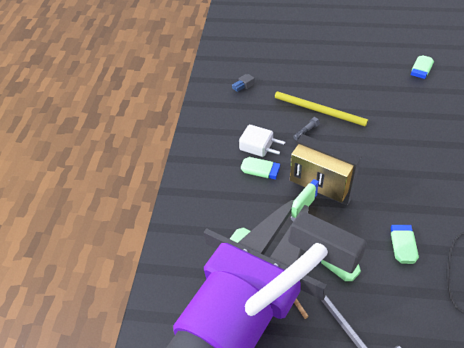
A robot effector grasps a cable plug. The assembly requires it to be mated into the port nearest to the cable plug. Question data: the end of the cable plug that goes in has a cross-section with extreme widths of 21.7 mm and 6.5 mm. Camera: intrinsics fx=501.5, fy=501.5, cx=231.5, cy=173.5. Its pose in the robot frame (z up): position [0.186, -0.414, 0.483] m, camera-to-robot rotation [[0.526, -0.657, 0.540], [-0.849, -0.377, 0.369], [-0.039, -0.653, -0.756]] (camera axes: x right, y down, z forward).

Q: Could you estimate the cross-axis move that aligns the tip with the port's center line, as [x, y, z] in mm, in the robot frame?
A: [0.0, 0.0, 0.2]

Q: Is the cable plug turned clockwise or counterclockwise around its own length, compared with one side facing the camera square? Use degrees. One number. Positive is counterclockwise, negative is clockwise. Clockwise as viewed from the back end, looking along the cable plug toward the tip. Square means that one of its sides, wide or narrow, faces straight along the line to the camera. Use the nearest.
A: 23

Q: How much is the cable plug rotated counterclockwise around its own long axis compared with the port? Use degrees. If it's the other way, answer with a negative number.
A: 3

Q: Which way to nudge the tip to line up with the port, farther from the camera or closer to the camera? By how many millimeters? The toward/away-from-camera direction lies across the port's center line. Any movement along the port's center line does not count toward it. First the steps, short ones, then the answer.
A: Tip at (315, 187), port at (320, 179)
Gap along the axis ≈ 11.7 mm
Pushed straight in, it lands at (319, 180)
Its miss has a component of 0.1 px farther from the camera
Scale that way ≈ 0.55 px/mm
Offset = 0.1 / 0.55 = 0.2 mm
So: closer, 0.2 mm

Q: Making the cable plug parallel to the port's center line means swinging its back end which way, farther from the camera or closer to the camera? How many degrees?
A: farther, 5 deg

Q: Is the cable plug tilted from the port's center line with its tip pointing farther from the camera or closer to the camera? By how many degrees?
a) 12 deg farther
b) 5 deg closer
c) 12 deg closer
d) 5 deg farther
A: d

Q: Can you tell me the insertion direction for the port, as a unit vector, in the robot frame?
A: [1.00, 0.00, 0.00]

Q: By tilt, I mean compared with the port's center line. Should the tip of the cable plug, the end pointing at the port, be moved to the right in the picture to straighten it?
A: No
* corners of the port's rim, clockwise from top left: (318, 172), (323, 174), (321, 187), (316, 185)
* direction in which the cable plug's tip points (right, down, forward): [0.58, -0.56, 0.59]
